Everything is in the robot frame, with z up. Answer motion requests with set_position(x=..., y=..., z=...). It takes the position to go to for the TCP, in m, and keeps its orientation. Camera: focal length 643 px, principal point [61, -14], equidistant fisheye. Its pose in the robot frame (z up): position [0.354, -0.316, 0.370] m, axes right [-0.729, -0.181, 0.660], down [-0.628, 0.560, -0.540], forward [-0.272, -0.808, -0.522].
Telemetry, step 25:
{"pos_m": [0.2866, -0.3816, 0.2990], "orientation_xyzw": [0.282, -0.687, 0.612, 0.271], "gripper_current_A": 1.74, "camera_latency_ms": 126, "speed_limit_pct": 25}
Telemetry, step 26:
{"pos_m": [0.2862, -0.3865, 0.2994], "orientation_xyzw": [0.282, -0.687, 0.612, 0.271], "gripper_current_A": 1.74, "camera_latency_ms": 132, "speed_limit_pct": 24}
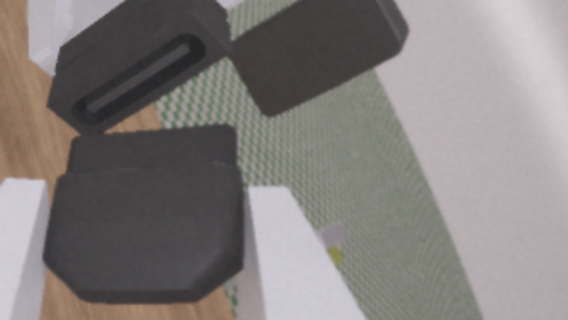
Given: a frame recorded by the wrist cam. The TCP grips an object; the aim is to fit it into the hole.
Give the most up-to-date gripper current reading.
1.74 A
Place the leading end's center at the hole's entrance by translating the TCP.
set_position(x=0.2925, y=-0.3982, z=0.2991)
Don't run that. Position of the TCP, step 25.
[0.2866, -0.3816, 0.2990]
